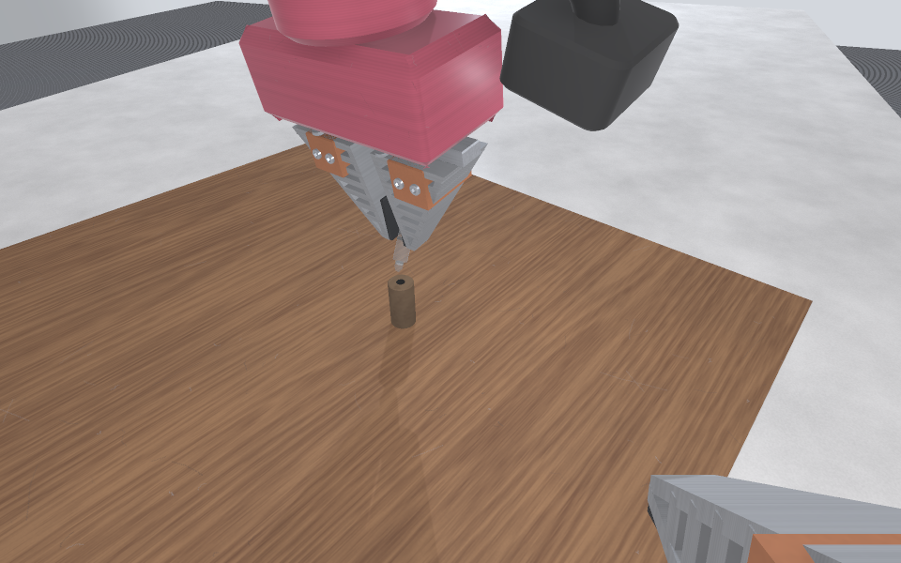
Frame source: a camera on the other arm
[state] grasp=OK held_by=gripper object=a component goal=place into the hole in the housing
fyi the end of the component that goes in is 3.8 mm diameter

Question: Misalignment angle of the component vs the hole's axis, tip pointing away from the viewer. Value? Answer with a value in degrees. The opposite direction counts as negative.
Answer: -14
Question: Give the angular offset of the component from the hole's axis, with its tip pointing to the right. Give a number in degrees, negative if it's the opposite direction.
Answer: -16
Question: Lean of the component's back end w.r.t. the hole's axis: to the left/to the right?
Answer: Right
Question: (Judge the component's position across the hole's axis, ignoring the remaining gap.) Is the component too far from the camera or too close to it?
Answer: Too far from the camera, by 3.0 mm.
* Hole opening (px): [400, 281]
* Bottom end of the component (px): [397, 271]
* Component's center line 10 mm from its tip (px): [402, 251]
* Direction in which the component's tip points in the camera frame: [-0.24, 0.91, 0.35]
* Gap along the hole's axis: 4.2 mm
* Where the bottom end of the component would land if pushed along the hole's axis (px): [398, 278]
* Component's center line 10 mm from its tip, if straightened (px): [396, 253]
